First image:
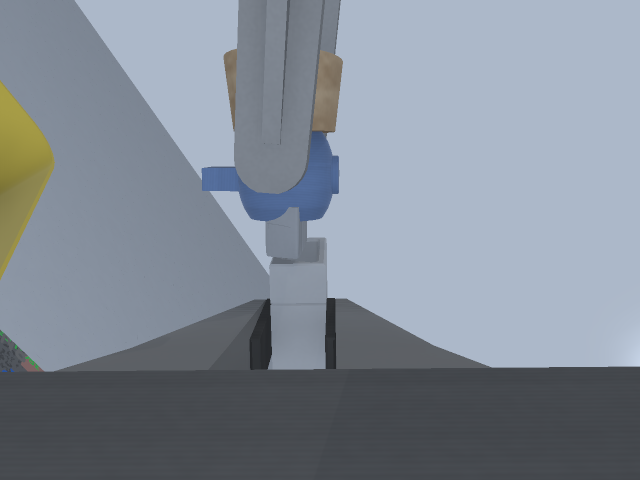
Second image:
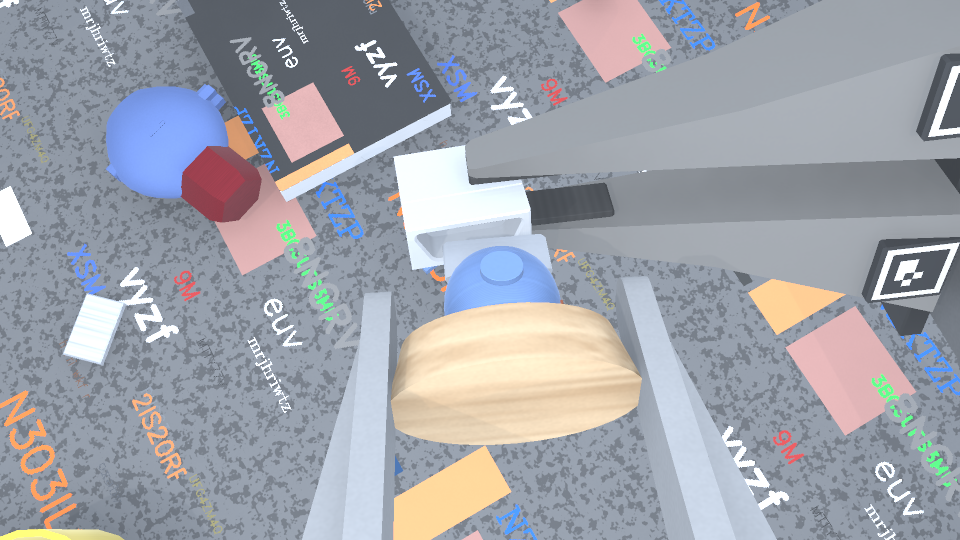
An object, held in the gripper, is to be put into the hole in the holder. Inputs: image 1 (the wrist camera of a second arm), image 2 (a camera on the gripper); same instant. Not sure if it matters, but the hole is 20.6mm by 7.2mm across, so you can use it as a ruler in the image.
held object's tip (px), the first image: x=286, y=250
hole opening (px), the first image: x=300, y=249
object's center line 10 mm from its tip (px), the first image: x=286, y=202
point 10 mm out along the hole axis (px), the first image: x=299, y=203
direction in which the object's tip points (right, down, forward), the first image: [0.00, 0.99, 0.14]
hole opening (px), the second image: x=470, y=241
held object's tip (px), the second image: x=493, y=249
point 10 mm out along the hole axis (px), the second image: x=479, y=276
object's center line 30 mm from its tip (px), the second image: x=511, y=366
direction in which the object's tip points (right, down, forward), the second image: [-0.09, -0.69, 0.72]
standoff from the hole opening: 0.8 mm
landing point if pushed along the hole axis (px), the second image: x=493, y=247
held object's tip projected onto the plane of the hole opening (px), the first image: x=286, y=254
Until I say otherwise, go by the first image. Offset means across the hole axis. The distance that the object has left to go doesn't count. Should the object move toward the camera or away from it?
away
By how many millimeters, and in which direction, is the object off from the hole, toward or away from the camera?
4.1 mm toward the camera
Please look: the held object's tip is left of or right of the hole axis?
left
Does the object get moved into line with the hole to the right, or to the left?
right
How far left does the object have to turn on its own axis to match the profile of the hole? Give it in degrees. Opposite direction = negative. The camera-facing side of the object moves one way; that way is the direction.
-2
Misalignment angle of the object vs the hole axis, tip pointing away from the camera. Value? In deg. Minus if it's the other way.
-4
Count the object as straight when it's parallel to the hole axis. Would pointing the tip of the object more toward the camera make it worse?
Yes
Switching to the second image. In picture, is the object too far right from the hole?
Yes
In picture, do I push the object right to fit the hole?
No
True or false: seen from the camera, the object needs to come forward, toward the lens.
True
